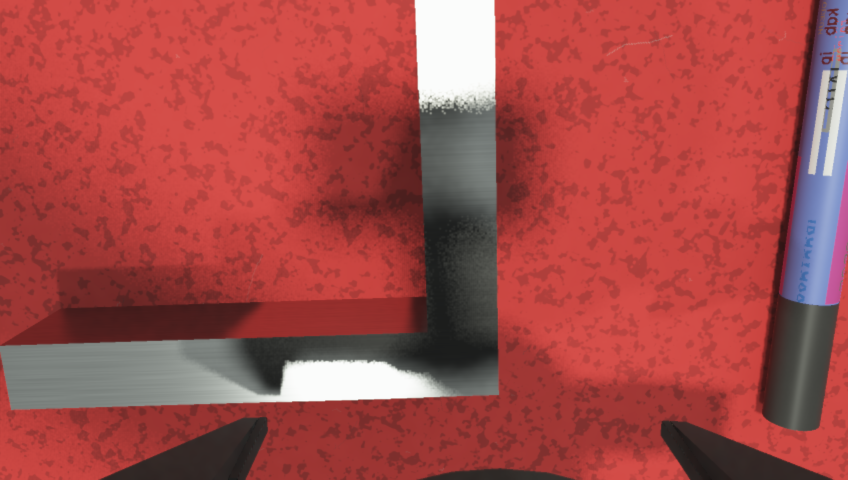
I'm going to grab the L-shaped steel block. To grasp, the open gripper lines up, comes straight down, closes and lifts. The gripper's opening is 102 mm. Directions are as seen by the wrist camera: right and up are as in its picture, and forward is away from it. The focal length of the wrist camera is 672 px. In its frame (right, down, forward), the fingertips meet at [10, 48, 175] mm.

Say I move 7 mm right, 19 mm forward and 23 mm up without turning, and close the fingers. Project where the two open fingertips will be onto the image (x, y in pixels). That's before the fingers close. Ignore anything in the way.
[306, 327] and [660, 330]

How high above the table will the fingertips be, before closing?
19 mm

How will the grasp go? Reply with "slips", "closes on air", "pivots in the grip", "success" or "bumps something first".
bumps something first

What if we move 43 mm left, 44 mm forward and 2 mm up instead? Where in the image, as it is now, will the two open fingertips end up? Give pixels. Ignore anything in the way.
[167, 381] and [481, 384]

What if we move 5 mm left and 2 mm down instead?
[246, 430] and [639, 433]

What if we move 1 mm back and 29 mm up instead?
[267, 313] and [661, 317]

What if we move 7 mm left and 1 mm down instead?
[240, 426] and [632, 430]

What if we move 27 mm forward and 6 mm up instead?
[288, 379] and [628, 382]
